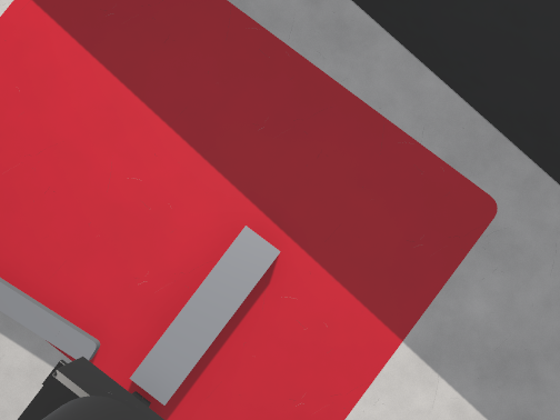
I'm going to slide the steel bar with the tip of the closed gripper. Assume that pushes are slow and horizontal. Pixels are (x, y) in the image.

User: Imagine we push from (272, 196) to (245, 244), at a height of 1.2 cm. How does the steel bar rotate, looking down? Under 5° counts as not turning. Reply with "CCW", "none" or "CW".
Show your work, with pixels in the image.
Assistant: In the image, it goes mostly down.
The center of mass is at (206, 313).
The push's line passes through the center of mass.
Pushing down, through the center of mass, slides it with almost no turn.
Answer: none
